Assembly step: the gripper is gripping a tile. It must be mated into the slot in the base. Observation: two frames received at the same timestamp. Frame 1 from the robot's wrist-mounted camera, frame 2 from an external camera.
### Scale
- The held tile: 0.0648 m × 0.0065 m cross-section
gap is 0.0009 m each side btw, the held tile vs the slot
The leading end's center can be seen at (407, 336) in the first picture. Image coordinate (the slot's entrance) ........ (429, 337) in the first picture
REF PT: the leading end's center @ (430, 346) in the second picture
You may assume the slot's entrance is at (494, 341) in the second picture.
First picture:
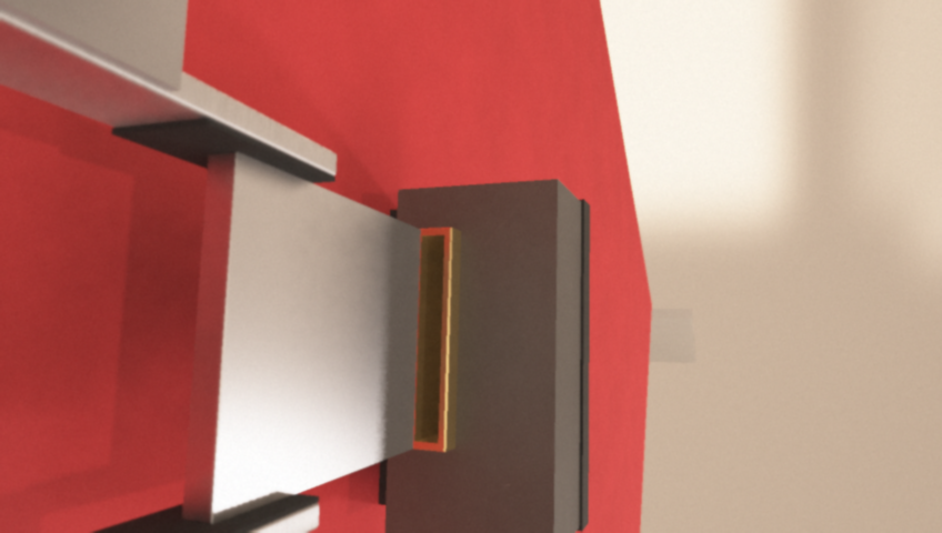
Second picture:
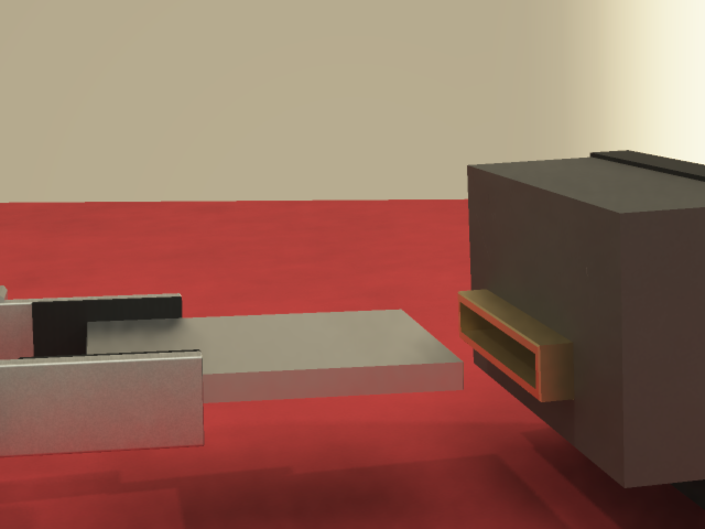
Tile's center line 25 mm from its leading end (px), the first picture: (368, 335)
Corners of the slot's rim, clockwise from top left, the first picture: (421, 235), (444, 234), (438, 443), (414, 441)
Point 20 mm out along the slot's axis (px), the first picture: (401, 336)
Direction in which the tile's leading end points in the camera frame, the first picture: [0.32, 0.11, 0.94]
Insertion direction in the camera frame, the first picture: [0.36, 0.11, 0.93]
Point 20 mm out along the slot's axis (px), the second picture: (417, 348)
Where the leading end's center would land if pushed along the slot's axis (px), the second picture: (494, 340)
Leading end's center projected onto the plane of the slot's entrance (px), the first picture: (430, 337)
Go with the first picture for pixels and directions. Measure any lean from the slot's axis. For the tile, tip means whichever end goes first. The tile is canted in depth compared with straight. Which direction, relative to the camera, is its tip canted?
Away from the camera
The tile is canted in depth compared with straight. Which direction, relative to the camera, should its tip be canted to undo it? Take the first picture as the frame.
Toward the camera
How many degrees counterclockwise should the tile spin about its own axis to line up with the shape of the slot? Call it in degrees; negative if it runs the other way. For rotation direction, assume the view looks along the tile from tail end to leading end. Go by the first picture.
0
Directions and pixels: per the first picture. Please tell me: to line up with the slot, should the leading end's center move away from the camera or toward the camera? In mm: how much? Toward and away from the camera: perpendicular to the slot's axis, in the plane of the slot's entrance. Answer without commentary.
0.3 mm away
